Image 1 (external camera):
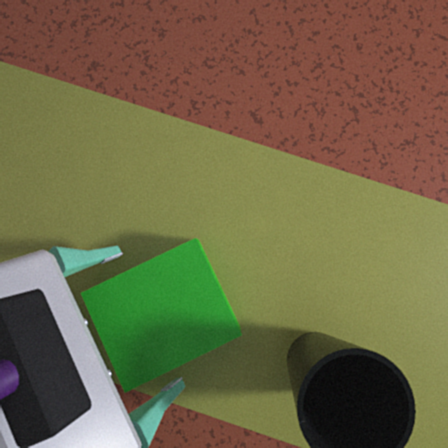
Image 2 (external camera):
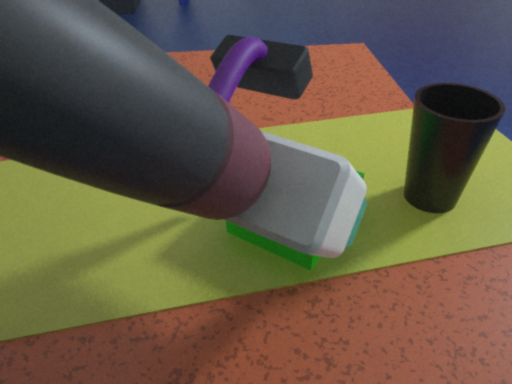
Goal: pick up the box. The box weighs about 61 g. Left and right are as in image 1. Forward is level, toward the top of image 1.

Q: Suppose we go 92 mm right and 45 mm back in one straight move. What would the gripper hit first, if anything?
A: The box
